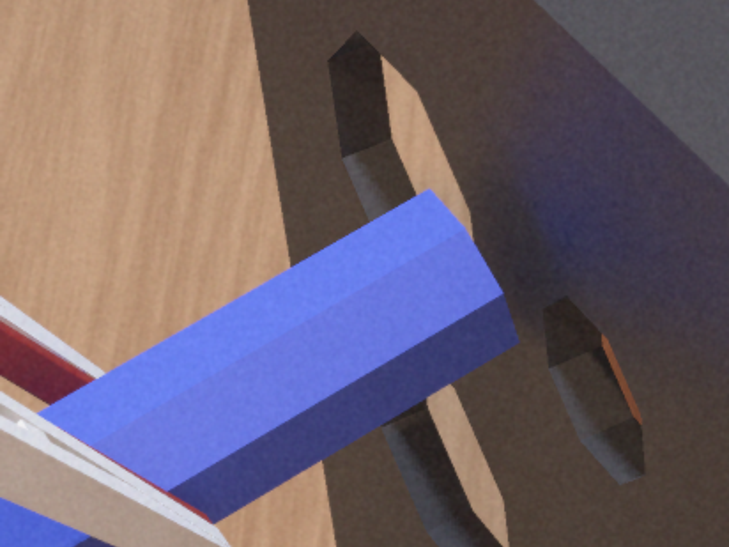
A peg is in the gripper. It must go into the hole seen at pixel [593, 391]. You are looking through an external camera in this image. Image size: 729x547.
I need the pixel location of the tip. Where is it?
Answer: (468, 268)

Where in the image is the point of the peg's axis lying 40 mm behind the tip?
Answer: (104, 481)

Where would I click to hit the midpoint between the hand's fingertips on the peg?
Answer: (153, 475)

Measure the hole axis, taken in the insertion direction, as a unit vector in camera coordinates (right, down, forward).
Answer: [0.83, -0.35, 0.43]

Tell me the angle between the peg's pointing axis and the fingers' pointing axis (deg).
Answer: 67°

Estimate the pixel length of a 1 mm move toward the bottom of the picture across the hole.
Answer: 10.5

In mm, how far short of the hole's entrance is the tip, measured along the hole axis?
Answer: 3.1 mm

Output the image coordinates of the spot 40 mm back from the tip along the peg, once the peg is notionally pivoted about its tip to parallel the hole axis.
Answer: (85, 427)

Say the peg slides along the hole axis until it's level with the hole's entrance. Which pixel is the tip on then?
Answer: (496, 257)

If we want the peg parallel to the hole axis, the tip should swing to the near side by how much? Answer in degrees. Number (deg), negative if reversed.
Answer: -7

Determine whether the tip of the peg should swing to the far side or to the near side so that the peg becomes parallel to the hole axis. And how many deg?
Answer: Far side, 7°

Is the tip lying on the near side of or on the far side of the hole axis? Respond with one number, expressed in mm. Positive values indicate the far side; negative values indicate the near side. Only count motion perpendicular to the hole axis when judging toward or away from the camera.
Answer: +10.6

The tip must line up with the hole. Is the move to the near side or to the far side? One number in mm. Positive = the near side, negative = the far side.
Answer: +10.6

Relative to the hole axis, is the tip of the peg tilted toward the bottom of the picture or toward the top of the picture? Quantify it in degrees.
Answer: Up, 7°

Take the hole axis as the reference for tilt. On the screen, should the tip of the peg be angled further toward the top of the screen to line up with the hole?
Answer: No
